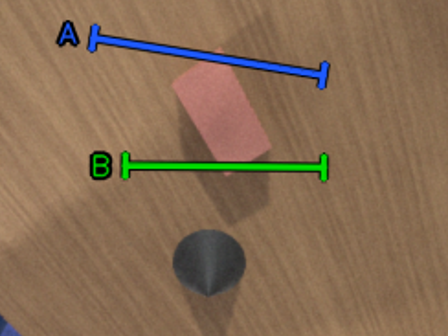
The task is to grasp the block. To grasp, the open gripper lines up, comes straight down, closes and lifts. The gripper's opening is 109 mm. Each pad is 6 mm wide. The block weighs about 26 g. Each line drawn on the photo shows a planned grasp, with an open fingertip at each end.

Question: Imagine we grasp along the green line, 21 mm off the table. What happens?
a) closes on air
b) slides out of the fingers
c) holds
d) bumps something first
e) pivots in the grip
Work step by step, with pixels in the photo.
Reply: Open fingertips: [125, 165] and [323, 167]
Way in: clear.
Between the pads: nothing. They close 2 mm short of it.
Answer: a
